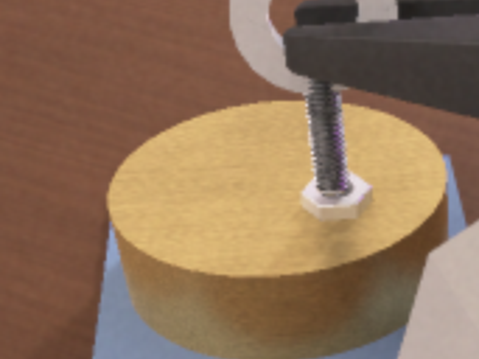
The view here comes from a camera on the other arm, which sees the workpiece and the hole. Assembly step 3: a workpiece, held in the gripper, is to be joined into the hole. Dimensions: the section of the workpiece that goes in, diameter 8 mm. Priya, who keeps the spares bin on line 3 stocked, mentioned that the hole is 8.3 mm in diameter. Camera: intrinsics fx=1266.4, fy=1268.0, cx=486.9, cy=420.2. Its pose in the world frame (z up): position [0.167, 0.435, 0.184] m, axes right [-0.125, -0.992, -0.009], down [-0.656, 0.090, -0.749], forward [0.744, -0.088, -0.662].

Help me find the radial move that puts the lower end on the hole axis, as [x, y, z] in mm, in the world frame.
[2.7, -0.7, 0.0]
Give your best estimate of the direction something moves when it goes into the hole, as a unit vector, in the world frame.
[0.00, 0.00, -1.00]
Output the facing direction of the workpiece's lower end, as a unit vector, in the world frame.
[0.01, 0.00, -1.00]
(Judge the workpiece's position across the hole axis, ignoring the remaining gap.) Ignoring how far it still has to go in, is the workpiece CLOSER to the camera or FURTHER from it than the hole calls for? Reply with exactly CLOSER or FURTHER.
CLOSER
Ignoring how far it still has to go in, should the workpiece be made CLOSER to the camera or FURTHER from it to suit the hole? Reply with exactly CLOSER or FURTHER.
FURTHER
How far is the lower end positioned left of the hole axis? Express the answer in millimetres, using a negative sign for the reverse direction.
0.8
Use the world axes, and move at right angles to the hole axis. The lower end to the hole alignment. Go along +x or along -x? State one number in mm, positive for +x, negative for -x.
2.7
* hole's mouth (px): [336, 188]
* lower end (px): [332, 186]
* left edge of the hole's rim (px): [318, 190]
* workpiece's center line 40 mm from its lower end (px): [314, 18]
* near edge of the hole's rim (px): [337, 198]
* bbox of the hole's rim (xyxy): [318, 179, 354, 198]
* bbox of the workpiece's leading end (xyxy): [315, 177, 349, 195]
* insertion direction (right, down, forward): [0.01, 0.75, 0.66]
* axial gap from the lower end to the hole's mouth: 2.2 mm
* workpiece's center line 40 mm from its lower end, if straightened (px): [315, 17]
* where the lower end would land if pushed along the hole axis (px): [333, 194]
